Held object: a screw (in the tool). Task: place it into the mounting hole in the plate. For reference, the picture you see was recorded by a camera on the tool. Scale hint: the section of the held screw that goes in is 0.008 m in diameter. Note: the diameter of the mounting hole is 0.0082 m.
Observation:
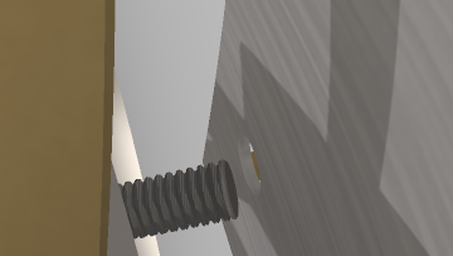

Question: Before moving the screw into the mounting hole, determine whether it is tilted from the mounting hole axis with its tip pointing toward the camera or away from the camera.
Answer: toward
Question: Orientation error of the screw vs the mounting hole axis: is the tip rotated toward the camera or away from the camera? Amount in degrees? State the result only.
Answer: 21° toward
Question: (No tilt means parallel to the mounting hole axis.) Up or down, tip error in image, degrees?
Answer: Down 3°
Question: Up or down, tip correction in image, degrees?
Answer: Up 3°
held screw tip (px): [232, 189]
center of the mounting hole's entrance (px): [249, 164]
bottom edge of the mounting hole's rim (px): [257, 195]
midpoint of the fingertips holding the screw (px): [19, 199]
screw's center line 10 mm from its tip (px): [158, 204]
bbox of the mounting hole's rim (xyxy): [237, 133, 260, 195]
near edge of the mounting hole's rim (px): [257, 161]
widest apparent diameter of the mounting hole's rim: 65 px
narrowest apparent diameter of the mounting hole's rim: 16 px
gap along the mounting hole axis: 3 mm
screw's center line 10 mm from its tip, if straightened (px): [156, 209]
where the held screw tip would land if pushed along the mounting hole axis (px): [254, 182]
